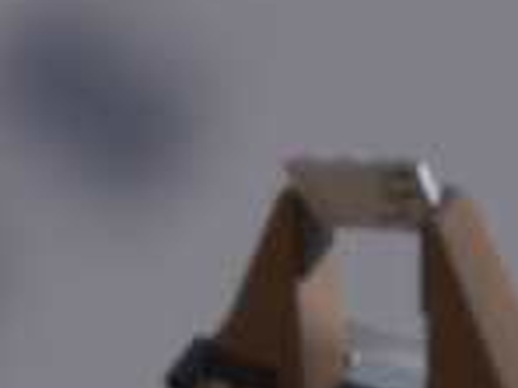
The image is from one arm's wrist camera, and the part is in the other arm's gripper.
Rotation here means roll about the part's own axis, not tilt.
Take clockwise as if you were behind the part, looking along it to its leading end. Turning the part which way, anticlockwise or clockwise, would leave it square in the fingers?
anticlockwise
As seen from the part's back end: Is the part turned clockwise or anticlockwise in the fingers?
clockwise
